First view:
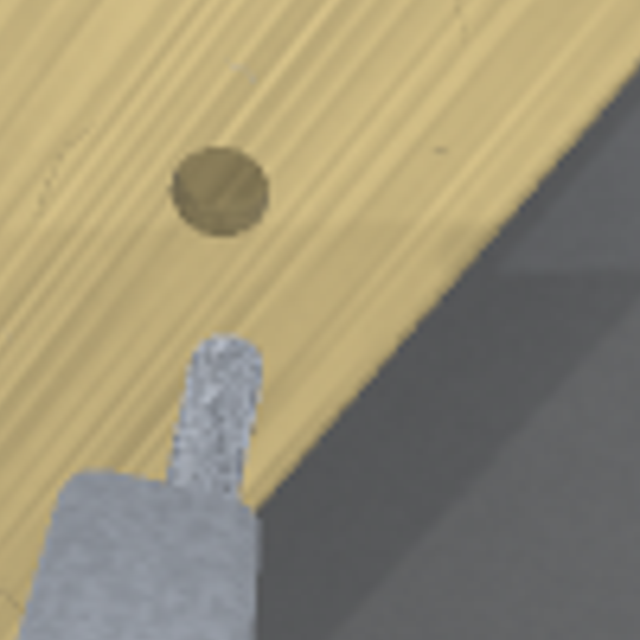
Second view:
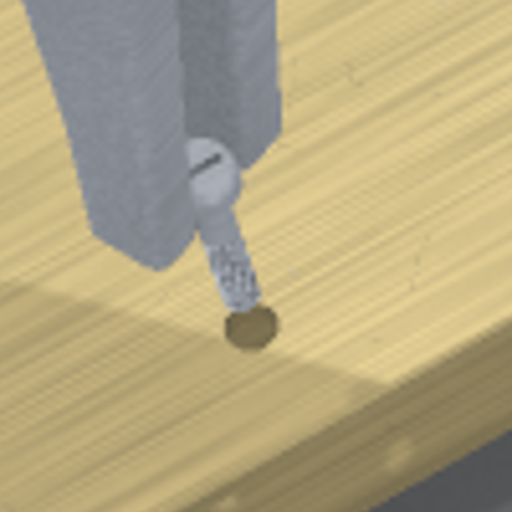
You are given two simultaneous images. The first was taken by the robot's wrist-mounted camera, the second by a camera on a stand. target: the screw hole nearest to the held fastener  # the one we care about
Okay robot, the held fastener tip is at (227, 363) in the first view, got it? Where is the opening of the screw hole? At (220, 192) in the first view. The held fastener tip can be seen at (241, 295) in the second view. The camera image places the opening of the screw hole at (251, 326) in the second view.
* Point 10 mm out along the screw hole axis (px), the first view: (193, 305)
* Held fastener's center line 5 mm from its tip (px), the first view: (212, 436)
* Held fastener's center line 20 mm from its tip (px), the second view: (200, 177)
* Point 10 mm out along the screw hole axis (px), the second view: (239, 259)
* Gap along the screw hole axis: 9.8 mm
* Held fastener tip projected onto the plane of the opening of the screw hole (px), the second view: (253, 360)
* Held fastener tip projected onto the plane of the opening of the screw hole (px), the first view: (252, 249)
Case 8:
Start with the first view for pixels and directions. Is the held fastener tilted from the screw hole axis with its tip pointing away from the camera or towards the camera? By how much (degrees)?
Towards, 6 degrees
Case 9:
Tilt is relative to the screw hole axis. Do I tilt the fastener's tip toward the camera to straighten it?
No.
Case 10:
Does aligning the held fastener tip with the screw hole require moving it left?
Yes
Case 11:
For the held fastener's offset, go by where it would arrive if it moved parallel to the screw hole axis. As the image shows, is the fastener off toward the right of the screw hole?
Yes
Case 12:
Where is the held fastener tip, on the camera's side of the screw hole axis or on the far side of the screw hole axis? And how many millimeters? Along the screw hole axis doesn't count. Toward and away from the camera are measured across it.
Far side, 2.3 mm
